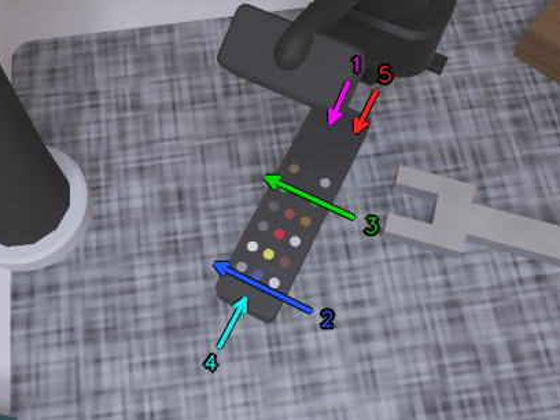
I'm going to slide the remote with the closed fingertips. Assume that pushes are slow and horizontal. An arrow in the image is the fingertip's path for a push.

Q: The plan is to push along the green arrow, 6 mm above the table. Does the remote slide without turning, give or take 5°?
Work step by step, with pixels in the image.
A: The push goes from (353, 217) to (266, 177).
In the image, it goes mostly left.
The center of mass is at (296, 204).
The push's line passes above the center of mass.
Pushing left, above the center of mass, turns it counterclockwise.
Answer: No.
